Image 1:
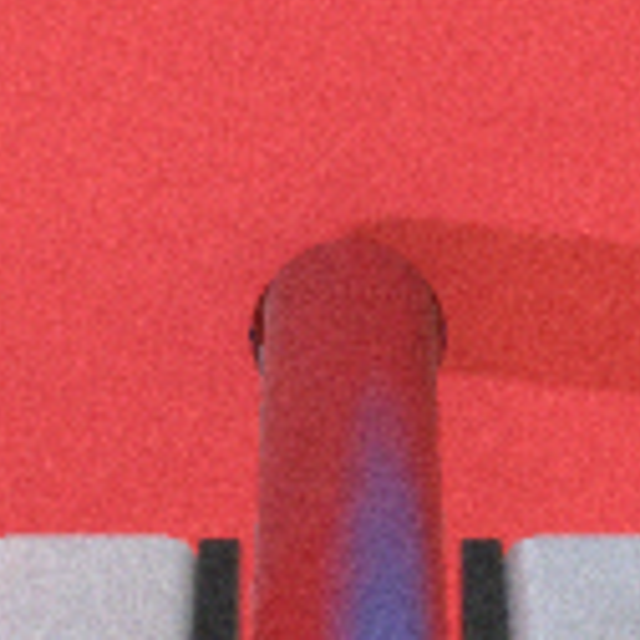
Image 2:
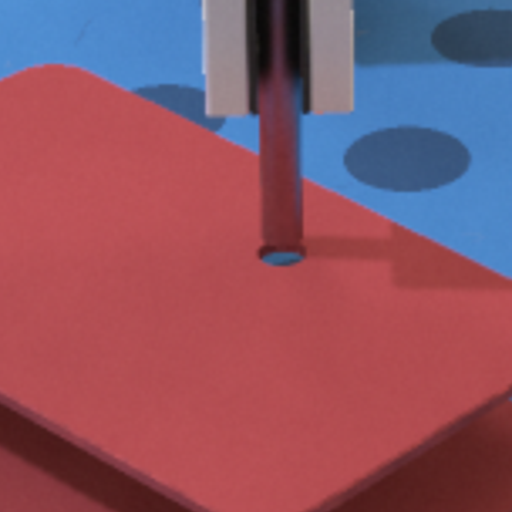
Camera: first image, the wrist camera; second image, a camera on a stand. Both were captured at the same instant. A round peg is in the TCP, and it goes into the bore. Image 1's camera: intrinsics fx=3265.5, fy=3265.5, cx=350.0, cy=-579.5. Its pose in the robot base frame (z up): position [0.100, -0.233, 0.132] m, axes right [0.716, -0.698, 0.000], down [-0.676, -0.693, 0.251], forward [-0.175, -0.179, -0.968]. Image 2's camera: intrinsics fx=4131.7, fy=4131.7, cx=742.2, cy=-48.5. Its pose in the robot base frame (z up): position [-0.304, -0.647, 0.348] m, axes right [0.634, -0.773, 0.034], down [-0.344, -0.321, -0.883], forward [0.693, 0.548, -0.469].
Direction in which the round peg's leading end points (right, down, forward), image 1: [0.00, -0.29, 0.96]
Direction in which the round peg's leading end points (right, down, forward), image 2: [-0.04, 0.86, 0.51]
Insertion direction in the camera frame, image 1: [0.00, -0.25, 0.97]
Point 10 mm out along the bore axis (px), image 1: (348, 490)
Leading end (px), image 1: (349, 313)
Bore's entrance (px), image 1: (348, 335)
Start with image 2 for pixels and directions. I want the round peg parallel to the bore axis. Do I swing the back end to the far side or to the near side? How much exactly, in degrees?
Far side, 2 deg
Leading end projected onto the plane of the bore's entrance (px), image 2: (282, 245)
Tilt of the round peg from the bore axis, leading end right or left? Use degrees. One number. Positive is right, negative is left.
0
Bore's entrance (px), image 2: (282, 253)
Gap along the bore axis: 1.8 mm
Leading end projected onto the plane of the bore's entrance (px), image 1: (349, 287)
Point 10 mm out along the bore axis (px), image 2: (281, 194)
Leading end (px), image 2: (282, 235)
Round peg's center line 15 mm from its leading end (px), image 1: (349, 575)
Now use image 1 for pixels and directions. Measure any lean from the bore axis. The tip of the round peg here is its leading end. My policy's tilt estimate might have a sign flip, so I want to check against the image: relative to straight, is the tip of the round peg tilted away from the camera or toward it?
The tip is tilted toward the camera.
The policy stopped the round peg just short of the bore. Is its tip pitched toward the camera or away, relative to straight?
Its tip is pitched toward the camera.
